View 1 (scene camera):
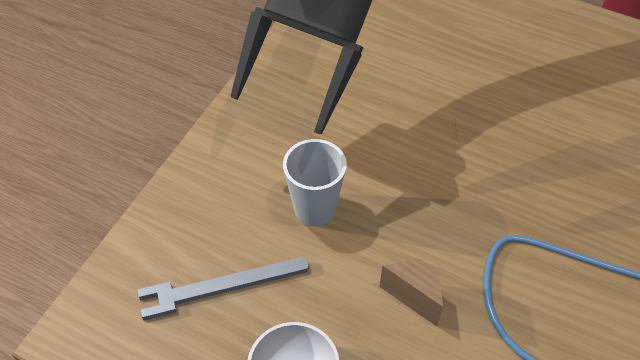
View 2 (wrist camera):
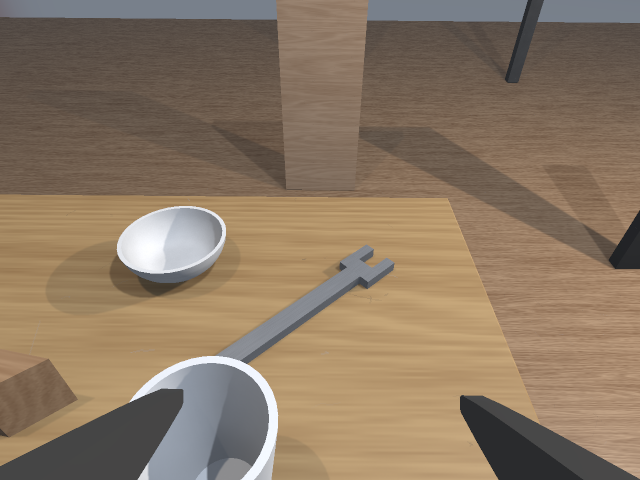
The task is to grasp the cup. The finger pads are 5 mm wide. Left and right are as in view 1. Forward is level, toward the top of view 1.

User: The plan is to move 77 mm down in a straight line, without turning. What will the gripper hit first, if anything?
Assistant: The cup
